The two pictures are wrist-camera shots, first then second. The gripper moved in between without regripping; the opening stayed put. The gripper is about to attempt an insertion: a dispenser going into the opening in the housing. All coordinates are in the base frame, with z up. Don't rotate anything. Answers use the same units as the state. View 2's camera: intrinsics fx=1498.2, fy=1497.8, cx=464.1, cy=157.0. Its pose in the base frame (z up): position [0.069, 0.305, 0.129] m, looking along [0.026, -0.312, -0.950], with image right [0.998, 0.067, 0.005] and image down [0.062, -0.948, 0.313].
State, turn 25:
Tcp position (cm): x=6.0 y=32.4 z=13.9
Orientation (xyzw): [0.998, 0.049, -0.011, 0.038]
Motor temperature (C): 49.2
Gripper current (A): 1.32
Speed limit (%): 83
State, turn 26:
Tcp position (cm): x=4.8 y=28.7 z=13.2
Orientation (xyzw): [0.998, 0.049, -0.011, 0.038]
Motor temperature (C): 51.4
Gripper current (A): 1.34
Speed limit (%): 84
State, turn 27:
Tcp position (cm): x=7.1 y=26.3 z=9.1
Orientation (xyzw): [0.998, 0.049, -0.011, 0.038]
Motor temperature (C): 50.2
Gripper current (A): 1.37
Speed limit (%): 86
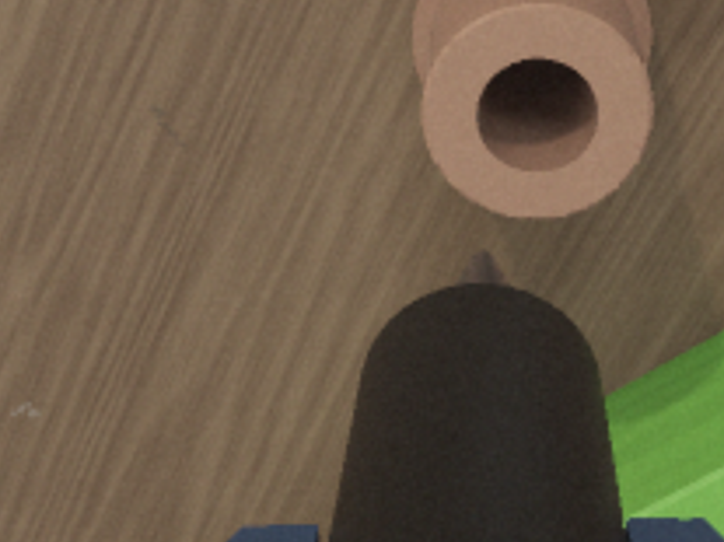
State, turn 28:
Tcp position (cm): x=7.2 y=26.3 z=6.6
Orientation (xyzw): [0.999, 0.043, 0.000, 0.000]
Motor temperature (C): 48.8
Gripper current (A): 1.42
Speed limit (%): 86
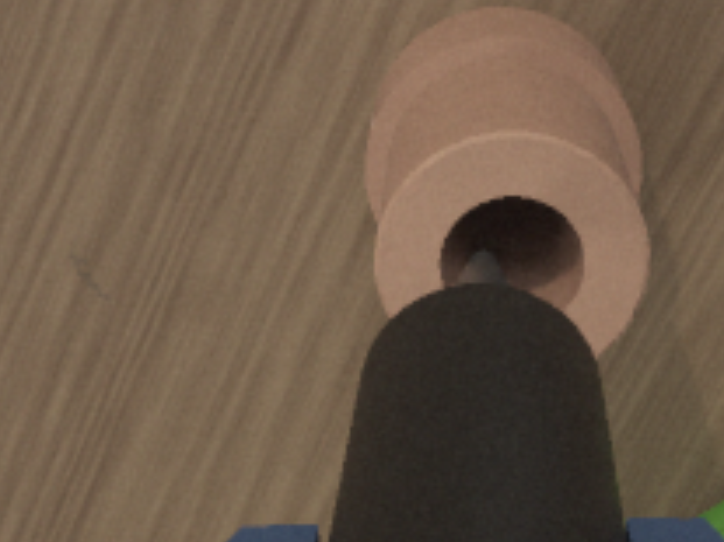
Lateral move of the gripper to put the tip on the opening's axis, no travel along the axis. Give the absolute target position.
x=7.5 y=26.1 z=6.6
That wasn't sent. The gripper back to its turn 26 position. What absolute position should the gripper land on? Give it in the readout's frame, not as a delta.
x=4.8 y=28.7 z=13.2
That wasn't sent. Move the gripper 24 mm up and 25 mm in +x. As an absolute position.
x=9.7 y=26.3 z=9.0
